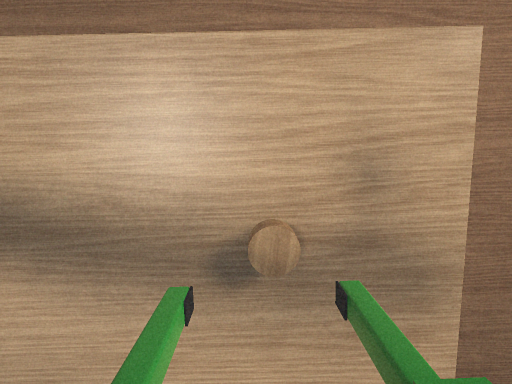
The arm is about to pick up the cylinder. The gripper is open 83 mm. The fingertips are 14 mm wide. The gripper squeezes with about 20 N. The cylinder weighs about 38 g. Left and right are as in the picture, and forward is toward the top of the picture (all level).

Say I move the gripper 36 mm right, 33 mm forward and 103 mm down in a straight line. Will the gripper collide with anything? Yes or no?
No
